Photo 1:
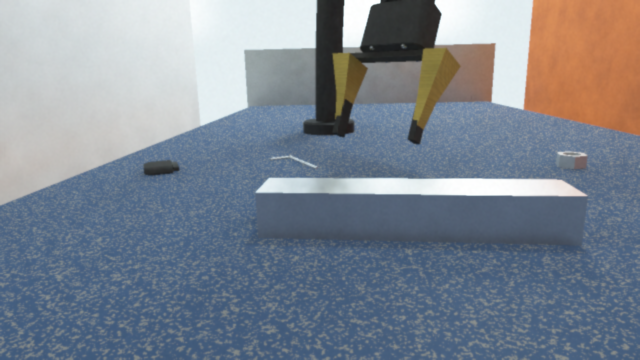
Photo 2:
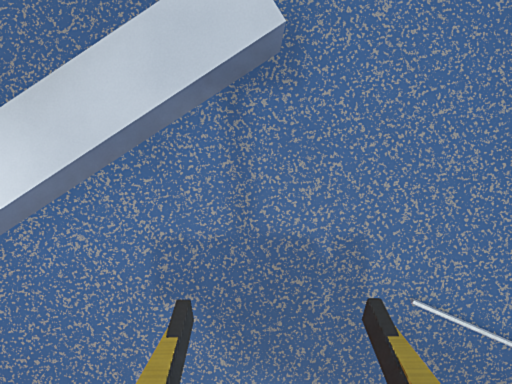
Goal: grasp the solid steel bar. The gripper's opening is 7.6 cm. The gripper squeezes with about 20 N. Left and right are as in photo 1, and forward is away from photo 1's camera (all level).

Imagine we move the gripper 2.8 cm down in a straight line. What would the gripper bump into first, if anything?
Nothing
